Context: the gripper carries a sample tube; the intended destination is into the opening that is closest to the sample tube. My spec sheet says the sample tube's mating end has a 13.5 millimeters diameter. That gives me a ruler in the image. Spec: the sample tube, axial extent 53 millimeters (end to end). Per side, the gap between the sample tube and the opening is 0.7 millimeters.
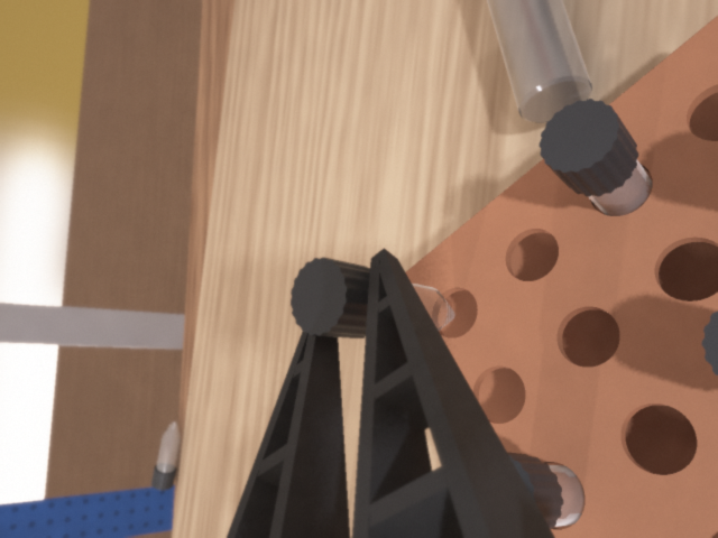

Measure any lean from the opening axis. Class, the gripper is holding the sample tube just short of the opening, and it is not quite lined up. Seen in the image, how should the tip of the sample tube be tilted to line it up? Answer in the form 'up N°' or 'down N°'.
down 8°
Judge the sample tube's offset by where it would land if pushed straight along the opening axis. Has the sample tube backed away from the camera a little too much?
No
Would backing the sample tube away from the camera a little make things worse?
No
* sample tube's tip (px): (449, 315)
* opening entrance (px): (454, 312)
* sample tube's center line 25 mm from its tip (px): (395, 307)
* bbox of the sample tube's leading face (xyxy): [444, 309, 454, 321]
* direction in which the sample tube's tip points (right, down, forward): [0.66, 0.12, 0.74]
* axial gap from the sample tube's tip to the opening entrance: 3.3 mm
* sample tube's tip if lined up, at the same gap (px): (448, 310)
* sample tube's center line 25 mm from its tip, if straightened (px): (397, 292)
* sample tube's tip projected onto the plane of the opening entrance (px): (455, 317)
